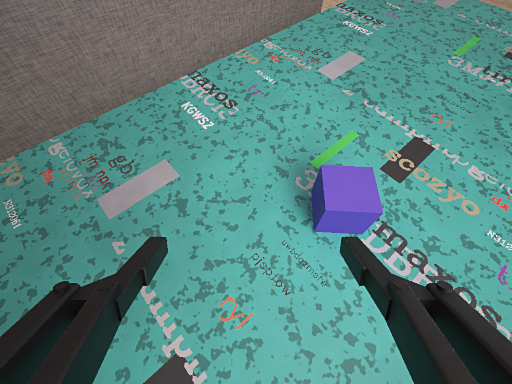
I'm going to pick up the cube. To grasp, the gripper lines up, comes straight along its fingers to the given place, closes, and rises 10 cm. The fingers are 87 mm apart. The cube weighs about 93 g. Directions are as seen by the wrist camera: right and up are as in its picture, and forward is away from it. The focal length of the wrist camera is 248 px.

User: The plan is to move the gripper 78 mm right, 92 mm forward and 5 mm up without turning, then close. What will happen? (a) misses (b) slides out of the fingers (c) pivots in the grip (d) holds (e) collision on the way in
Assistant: d

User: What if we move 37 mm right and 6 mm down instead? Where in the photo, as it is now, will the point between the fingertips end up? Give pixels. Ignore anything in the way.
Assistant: (327, 256)

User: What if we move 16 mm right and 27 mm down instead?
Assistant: (285, 298)

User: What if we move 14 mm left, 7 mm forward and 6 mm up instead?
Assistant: (228, 229)

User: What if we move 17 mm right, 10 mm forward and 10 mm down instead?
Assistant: (284, 259)
